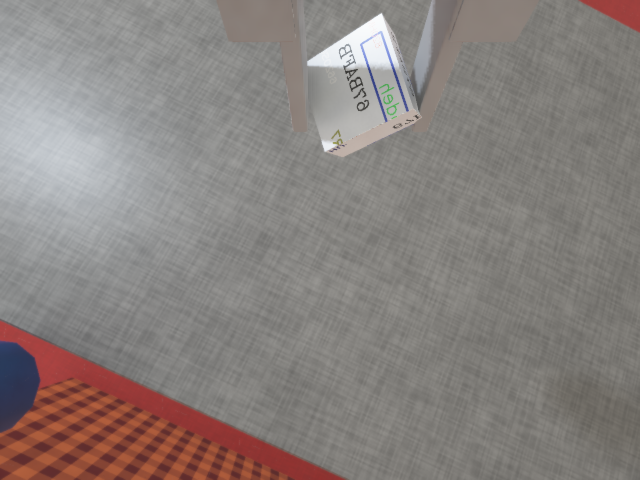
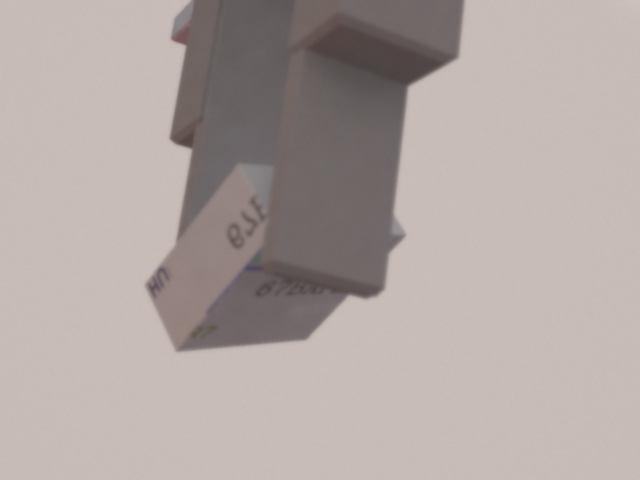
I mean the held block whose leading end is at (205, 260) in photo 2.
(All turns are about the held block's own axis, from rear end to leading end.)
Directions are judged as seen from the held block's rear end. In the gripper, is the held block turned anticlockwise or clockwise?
Clockwise
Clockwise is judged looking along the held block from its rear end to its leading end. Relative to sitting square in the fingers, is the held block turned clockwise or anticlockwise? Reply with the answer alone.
Clockwise
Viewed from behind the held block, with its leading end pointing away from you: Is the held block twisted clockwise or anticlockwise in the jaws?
Clockwise
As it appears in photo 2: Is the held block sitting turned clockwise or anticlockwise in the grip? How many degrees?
28° anticlockwise
